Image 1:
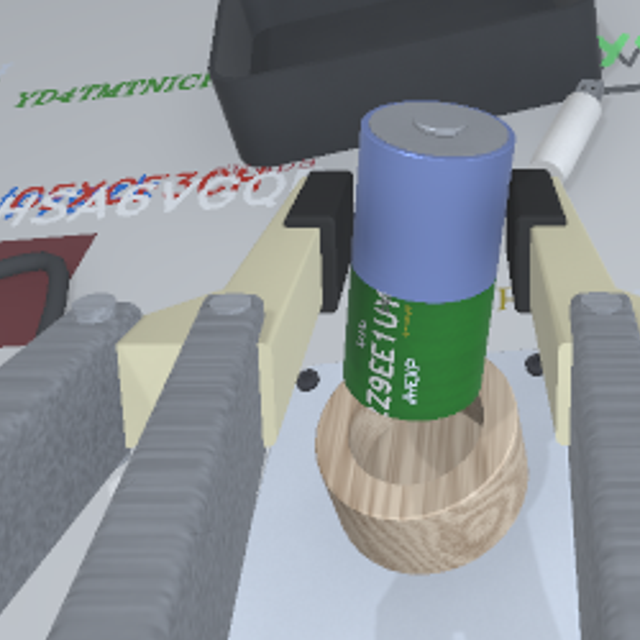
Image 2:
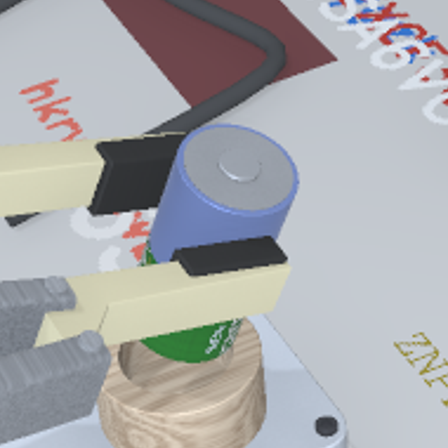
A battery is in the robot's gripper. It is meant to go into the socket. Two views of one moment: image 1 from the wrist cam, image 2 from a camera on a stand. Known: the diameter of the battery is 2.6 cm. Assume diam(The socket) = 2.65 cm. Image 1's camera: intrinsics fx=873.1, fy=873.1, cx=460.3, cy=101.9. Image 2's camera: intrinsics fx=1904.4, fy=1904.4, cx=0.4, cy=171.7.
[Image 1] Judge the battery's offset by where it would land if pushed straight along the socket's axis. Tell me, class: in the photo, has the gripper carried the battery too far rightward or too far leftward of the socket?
It has carried it too far rightward.

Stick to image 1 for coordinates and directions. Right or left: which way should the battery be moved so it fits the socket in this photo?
left

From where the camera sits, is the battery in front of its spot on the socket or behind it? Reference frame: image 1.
behind

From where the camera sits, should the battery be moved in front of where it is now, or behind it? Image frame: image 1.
in front

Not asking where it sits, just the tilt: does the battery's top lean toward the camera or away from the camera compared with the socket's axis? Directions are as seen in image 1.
away

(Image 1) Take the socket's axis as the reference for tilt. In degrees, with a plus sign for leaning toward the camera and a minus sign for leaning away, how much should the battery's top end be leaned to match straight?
+9.2°

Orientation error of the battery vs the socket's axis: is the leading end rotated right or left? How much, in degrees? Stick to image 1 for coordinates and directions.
left, 17.9 deg

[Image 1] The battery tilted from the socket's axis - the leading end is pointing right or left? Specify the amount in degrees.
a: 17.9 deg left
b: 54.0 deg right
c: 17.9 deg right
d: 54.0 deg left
a
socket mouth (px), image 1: (415, 421)
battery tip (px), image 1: (412, 374)
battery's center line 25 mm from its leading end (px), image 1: (425, 257)
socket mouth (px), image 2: (175, 352)
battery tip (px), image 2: (181, 318)
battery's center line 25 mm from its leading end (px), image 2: (208, 246)
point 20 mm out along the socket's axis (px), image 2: (167, 288)
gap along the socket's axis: 11.1 mm
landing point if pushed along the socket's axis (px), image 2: (185, 353)
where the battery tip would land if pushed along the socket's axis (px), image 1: (423, 412)

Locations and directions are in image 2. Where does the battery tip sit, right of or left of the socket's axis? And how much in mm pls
right, 2.3 mm

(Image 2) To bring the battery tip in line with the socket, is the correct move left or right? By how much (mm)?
left, 2.3 mm

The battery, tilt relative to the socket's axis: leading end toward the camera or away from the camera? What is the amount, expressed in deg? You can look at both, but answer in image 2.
away, 8.8 deg

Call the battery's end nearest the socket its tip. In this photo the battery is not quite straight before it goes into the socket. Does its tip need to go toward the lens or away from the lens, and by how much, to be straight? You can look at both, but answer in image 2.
Toward the lens, 8.8°
